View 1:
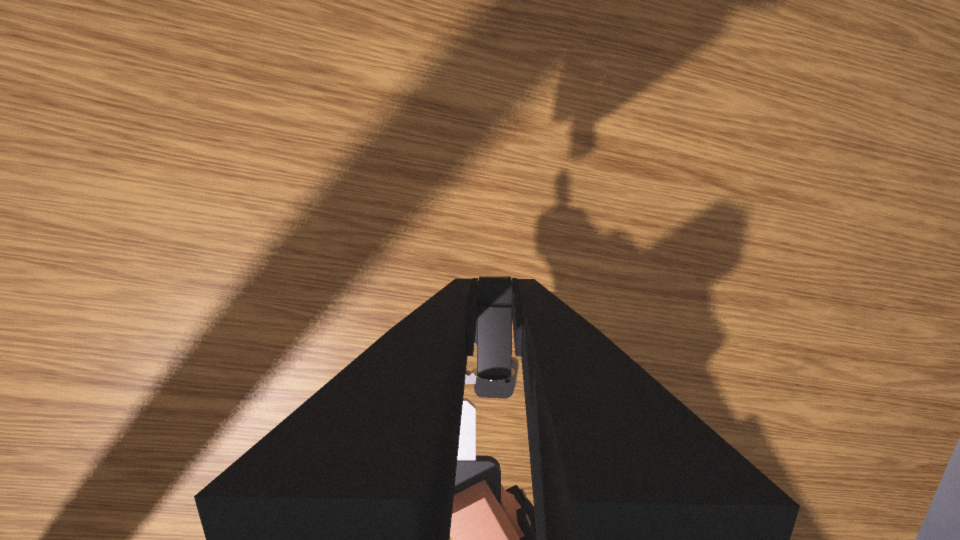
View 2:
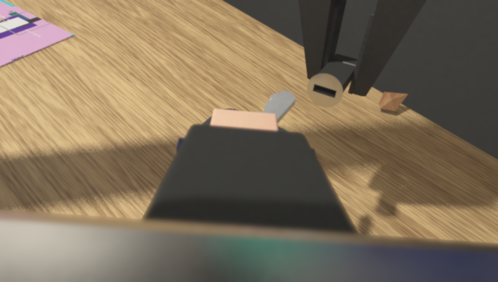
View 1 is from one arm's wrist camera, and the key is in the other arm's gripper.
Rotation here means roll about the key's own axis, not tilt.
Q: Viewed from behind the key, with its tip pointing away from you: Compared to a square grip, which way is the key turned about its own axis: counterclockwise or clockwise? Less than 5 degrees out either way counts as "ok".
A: ok

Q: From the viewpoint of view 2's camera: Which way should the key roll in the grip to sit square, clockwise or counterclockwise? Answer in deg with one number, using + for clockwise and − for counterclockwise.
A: 0
